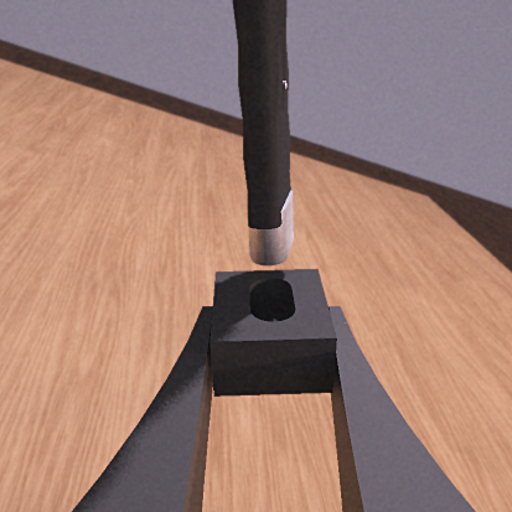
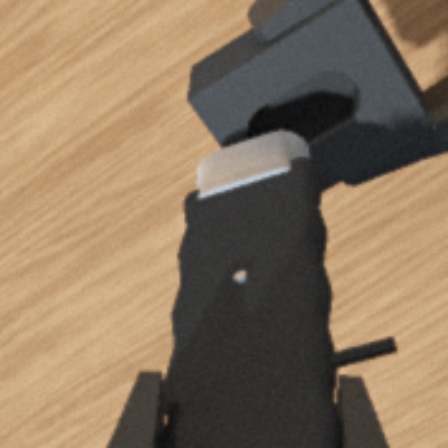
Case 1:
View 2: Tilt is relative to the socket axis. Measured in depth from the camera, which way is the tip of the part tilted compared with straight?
Toward the camera

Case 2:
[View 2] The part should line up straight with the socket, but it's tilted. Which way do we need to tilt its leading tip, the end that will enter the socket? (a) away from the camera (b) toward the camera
a

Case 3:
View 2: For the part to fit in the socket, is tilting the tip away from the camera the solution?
Yes

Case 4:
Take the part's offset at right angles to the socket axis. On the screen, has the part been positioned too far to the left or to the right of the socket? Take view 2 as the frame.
It has been positioned too far to the left.

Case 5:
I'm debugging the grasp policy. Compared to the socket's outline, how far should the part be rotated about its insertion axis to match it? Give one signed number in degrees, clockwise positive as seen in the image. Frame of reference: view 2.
-13°

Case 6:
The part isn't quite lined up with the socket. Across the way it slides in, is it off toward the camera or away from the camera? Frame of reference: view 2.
away

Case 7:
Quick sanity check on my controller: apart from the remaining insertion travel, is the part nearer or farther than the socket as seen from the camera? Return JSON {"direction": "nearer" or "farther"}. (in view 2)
{"direction": "farther"}

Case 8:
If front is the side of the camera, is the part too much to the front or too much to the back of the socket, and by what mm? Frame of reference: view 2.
Too much to the back, 4.3 mm.
